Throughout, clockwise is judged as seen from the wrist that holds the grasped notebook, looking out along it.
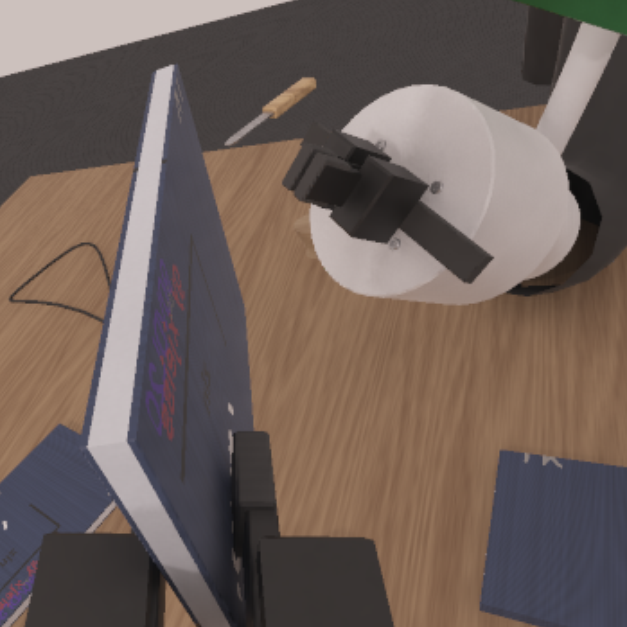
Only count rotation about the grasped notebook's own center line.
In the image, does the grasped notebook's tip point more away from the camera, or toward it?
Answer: Away
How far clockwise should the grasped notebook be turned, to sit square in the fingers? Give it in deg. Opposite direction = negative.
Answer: +15
